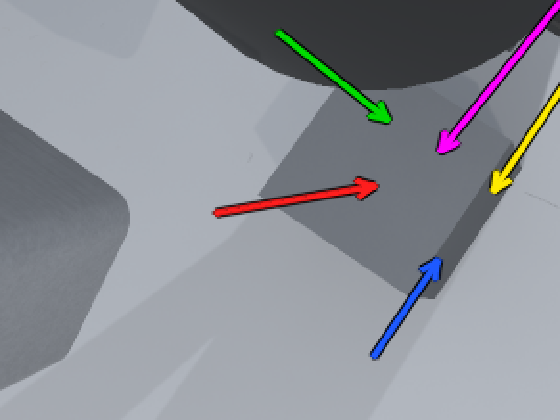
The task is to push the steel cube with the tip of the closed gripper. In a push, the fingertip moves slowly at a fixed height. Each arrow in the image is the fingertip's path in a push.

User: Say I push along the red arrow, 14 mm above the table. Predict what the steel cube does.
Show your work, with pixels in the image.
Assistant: The push goes from (216, 212) to (373, 186).
In the image, it goes mostly right.
The center of mass is at (401, 180). Projected to the push's height, it's at (405, 183).
The push's line passes through the center of mass.
Pushing right, through the center of mass, slides it with almost no turn.
Answer: It slides along with almost no turn.
